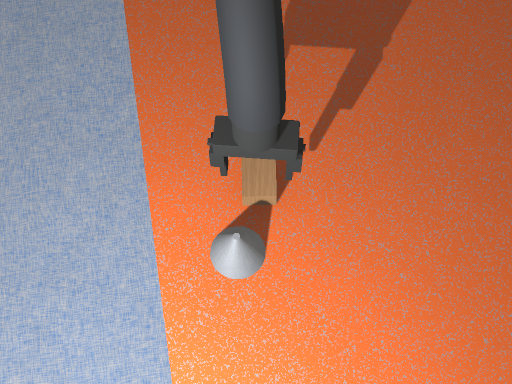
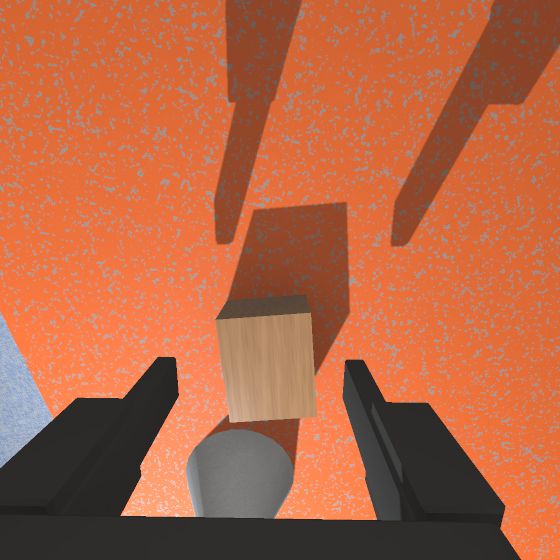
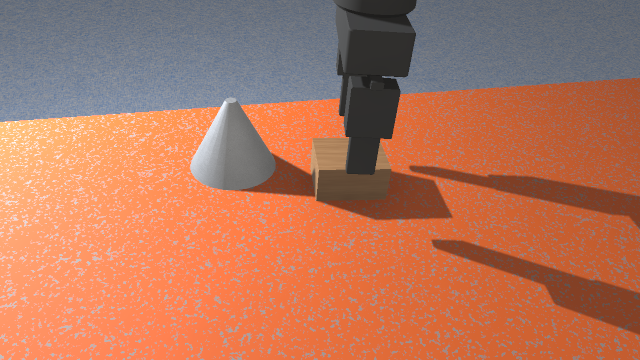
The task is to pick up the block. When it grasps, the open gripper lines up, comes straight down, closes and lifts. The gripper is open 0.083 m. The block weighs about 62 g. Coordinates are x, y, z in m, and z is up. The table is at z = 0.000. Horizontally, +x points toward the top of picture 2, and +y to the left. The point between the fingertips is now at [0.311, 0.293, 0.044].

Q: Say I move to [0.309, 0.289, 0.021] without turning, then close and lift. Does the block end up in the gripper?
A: Yes
